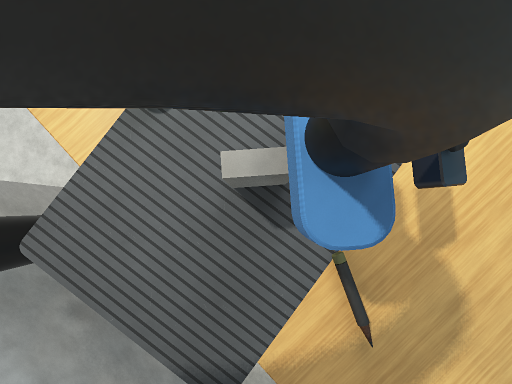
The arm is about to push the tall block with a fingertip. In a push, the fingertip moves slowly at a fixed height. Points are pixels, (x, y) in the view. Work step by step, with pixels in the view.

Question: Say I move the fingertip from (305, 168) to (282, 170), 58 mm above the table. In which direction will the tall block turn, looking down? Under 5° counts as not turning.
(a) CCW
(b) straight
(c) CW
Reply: Center of mass: (259, 171)
The line of the push goes through the center of mass.
That leaves almost no lever to turn it.
Answer: b
